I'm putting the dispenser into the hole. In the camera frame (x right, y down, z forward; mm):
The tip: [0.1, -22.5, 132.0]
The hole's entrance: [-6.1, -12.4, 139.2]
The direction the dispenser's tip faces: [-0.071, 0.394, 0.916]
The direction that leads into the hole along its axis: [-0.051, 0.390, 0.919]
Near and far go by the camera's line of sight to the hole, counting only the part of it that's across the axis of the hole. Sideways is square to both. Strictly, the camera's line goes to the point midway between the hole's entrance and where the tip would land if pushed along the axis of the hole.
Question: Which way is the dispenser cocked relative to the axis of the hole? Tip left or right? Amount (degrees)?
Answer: 1 degree left
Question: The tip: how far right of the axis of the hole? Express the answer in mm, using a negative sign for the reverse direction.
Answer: 5.3
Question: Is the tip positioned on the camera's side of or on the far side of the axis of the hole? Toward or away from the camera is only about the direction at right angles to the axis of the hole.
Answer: Far side
